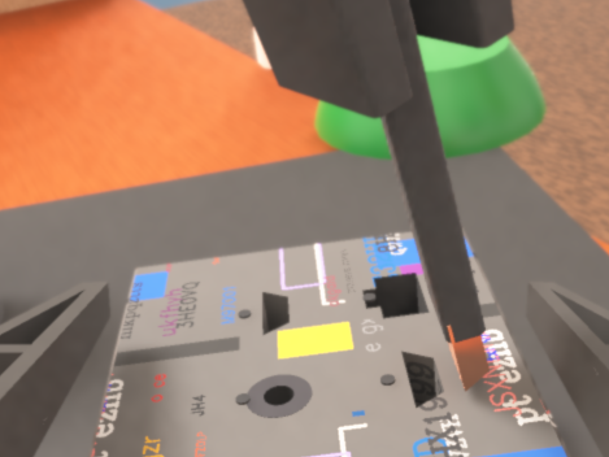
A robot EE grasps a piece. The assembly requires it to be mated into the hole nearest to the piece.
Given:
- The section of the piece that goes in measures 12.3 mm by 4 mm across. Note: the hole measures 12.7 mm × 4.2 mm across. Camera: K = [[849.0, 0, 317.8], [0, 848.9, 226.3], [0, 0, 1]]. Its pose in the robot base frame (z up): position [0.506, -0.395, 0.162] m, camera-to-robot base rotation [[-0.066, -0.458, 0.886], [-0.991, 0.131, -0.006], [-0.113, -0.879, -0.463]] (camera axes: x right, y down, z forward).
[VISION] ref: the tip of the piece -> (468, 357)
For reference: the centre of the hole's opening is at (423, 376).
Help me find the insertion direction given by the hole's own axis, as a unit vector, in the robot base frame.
[0.00, 0.00, -1.00]

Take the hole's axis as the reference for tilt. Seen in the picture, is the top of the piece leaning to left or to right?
left

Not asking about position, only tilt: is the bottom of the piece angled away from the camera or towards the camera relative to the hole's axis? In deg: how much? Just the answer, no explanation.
8° away

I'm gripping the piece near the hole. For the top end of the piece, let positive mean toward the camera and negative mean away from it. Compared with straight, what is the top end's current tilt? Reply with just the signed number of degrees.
8

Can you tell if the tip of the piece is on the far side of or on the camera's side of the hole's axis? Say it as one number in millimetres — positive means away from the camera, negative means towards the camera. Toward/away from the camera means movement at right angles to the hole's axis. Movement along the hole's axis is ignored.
1

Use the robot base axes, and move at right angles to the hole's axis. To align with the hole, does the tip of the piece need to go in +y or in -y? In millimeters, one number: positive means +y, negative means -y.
6

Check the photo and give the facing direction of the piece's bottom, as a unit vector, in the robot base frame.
[0.11, -0.18, -0.98]
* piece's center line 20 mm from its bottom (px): (438, 242)
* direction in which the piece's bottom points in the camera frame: [0.28, 0.79, 0.55]
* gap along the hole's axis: 2 mm
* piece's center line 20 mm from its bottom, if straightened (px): (463, 228)
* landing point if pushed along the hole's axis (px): (468, 369)
